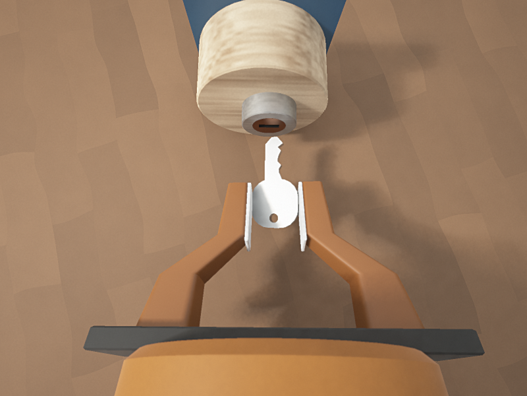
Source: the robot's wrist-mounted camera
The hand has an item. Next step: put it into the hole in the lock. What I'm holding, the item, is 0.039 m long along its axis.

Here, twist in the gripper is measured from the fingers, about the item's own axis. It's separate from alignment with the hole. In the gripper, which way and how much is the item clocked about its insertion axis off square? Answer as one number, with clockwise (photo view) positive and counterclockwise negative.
-16°

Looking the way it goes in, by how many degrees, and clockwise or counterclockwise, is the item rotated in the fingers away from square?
It's rotated 16° counterclockwise away from square.

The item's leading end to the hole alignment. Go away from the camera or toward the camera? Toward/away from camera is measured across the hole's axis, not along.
toward

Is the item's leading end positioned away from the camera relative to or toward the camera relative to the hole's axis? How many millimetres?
away, 5 mm

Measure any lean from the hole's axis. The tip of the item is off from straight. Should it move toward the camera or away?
away

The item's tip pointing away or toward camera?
toward
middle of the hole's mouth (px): (269, 126)
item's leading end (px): (275, 137)
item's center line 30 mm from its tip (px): (275, 206)
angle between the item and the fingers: 29°
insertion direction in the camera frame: [0.01, -0.98, 0.17]
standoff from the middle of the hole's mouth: 3 mm
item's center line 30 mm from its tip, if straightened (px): (275, 205)
